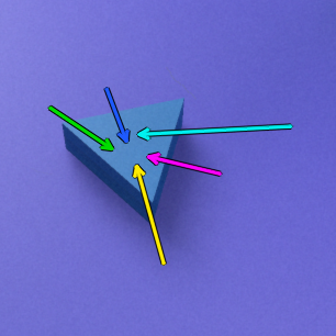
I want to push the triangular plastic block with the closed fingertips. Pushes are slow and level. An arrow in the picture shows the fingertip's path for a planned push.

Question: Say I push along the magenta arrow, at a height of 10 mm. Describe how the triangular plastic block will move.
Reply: It slides along with almost no turn.
